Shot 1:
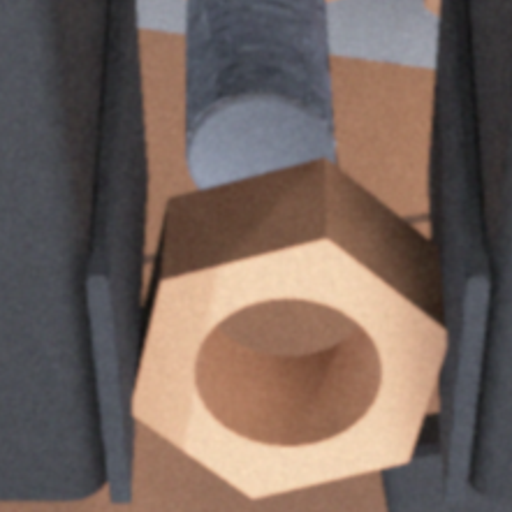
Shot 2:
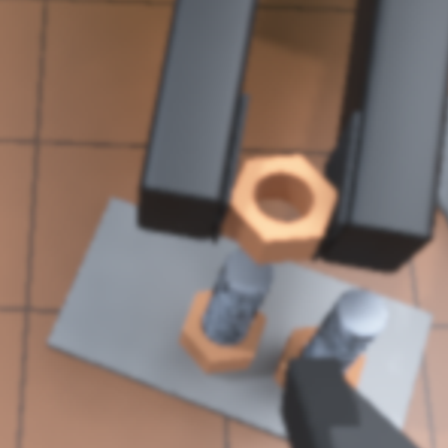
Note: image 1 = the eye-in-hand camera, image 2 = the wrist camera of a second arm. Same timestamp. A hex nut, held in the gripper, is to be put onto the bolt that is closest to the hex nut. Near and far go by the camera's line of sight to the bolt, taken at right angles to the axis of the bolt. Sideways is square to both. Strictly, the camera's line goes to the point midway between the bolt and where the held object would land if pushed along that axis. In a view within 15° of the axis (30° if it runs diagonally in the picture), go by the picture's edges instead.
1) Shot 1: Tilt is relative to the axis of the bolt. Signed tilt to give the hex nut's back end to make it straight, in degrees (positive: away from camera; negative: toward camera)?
+5°
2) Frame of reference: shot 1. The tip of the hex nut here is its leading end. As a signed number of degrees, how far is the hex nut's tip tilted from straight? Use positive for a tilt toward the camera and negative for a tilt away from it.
-5°
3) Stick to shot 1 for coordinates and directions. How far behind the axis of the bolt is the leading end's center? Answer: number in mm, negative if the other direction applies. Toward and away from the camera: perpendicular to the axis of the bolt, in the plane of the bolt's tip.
-2
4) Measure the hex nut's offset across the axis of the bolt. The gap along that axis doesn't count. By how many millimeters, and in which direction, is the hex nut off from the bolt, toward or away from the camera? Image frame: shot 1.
2 mm toward the camera
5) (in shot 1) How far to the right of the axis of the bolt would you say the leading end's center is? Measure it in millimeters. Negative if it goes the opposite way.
1
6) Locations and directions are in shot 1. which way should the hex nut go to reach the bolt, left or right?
left
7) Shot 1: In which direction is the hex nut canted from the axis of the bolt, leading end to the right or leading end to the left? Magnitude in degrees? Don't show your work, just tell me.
Right, 1°
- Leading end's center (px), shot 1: [288, 284]
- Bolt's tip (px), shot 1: [260, 158]
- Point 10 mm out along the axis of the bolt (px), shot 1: [264, 283]
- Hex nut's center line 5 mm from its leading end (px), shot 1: [288, 349]
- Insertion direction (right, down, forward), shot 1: [-0.02, -0.65, 0.76]
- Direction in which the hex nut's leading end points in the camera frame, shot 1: [0.01, -0.59, 0.81]
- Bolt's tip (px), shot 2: [249, 269]
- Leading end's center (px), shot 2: [274, 223]
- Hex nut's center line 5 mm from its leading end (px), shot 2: [281, 204]
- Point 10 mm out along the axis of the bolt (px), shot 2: [261, 240]
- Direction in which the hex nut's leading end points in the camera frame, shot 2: [-0.01, 0.49, 0.87]
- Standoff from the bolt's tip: 12 mm
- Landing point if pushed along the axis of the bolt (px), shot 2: [257, 260]
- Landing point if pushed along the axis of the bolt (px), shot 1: [281, 129]
